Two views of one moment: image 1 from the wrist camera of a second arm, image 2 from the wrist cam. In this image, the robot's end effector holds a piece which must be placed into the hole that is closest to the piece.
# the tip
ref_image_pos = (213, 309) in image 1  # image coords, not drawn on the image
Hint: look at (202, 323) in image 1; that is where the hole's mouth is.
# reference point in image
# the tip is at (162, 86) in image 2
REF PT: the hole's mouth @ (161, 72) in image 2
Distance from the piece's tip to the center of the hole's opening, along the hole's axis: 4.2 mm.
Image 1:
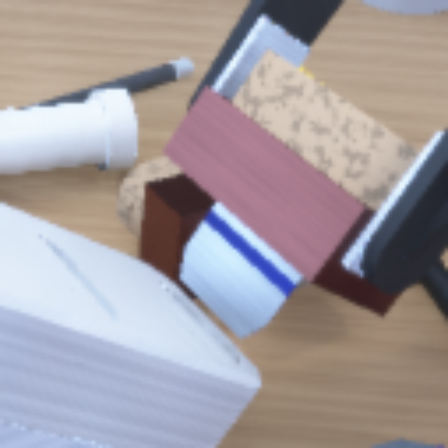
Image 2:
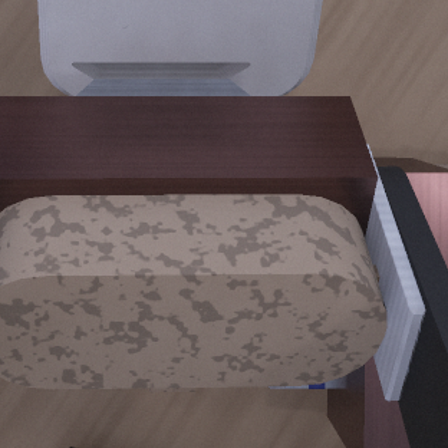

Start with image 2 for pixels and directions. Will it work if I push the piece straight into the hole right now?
Yes. It's lined up and straight, so push it straight in.
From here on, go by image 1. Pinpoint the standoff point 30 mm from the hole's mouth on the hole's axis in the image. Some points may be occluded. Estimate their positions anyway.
(276, 221)
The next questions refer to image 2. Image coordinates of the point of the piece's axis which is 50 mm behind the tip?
(176, 295)
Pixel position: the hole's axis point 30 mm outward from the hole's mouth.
(168, 180)
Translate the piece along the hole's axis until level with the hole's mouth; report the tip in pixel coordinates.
(161, 72)
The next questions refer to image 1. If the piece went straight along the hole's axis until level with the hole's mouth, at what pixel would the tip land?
(202, 323)
